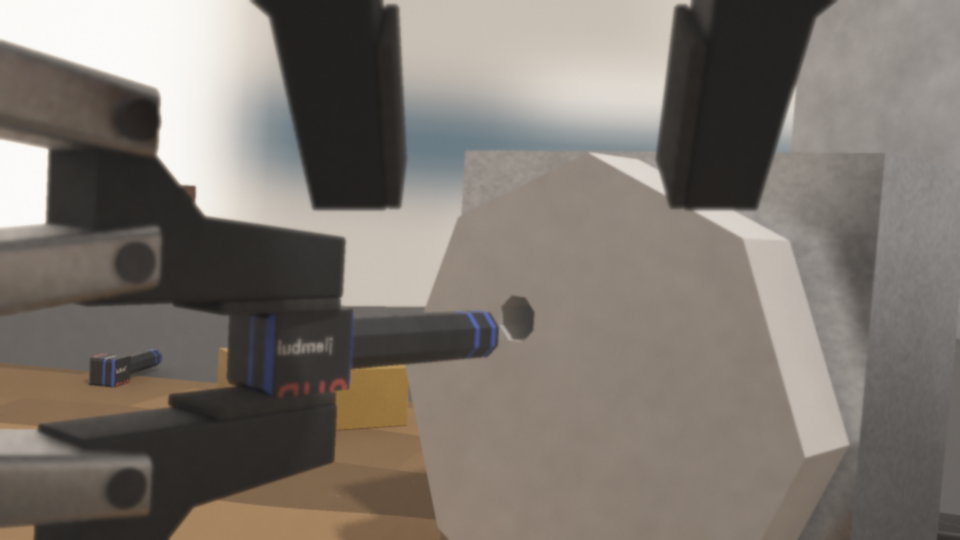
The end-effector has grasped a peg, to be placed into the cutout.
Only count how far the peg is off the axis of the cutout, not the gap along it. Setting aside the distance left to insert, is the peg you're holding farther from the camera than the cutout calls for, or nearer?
Nearer
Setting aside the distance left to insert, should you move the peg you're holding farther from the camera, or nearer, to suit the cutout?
Farther
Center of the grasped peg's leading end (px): (482, 333)
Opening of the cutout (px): (516, 318)
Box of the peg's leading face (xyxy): [466, 310, 499, 356]
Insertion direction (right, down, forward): [0.70, 0.00, 0.72]
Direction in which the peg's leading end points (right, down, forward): [0.70, 0.00, 0.71]
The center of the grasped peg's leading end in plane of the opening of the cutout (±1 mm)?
No
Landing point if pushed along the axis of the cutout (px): (563, 328)
